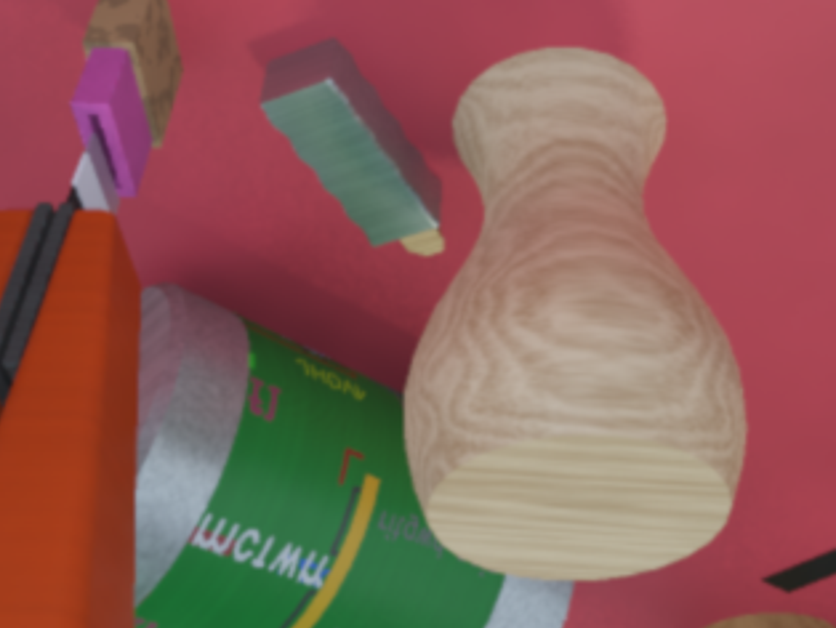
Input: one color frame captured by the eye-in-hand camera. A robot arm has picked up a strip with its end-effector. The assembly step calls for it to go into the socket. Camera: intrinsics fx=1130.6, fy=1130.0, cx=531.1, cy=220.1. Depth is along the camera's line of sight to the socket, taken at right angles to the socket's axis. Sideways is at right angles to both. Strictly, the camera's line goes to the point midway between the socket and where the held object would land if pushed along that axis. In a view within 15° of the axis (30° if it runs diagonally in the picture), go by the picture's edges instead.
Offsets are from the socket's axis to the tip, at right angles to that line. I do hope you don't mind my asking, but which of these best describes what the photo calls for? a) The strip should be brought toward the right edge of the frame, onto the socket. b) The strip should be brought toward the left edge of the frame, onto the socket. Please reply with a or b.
b

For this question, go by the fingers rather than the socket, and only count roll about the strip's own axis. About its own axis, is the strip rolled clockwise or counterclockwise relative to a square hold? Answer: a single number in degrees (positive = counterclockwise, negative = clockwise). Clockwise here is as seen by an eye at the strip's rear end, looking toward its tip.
0

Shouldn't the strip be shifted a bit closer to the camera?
Yes

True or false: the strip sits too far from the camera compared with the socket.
True

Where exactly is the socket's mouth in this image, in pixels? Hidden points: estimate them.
(104, 154)

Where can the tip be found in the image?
(106, 168)

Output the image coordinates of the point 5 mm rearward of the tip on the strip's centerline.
(97, 193)

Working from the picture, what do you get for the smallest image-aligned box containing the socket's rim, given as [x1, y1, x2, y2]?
[86, 115, 120, 190]

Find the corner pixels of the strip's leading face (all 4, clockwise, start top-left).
(91, 133), (95, 133), (120, 201), (116, 201)

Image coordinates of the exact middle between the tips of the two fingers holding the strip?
(73, 243)

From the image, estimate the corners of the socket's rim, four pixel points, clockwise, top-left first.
(86, 115), (97, 115), (120, 190), (110, 189)

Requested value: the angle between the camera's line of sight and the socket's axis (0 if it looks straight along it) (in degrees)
48

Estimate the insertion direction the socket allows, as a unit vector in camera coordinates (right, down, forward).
[-0.02, -0.74, 0.67]

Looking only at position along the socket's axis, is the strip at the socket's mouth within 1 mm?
yes

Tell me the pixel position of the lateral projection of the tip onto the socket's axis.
(103, 156)

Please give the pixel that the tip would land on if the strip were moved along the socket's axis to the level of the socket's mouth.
(107, 165)

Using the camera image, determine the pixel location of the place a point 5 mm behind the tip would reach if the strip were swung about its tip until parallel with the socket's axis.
(98, 193)
